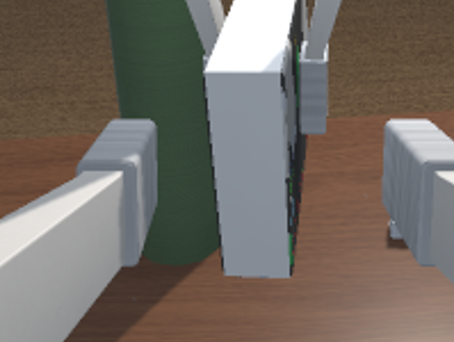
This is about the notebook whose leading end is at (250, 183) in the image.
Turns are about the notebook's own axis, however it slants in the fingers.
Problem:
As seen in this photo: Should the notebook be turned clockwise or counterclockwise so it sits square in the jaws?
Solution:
clockwise
